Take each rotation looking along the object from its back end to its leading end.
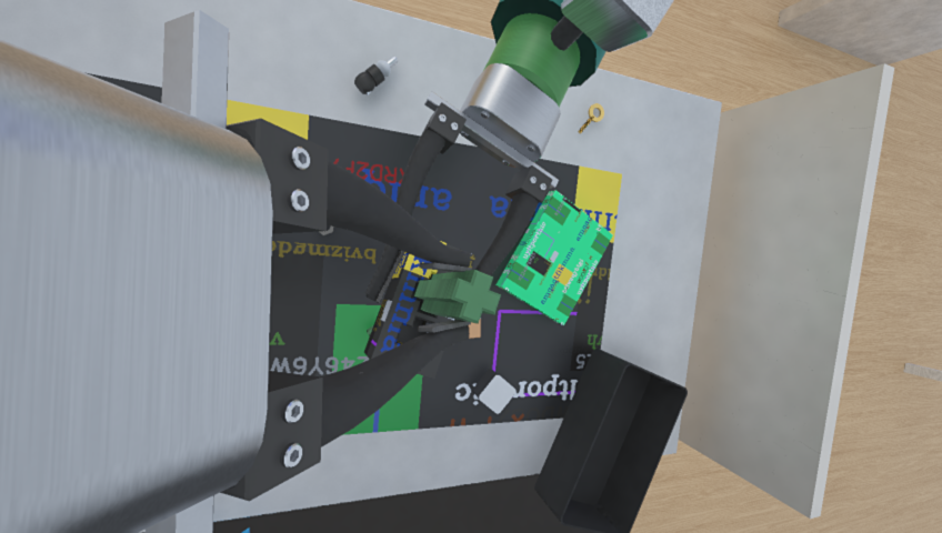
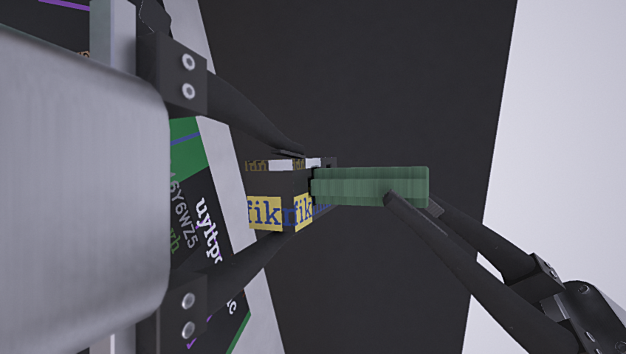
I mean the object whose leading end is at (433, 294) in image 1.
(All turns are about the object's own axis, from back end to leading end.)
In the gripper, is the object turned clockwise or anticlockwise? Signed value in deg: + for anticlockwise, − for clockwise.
-19
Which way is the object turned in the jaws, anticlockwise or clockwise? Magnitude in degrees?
Clockwise, 19 degrees
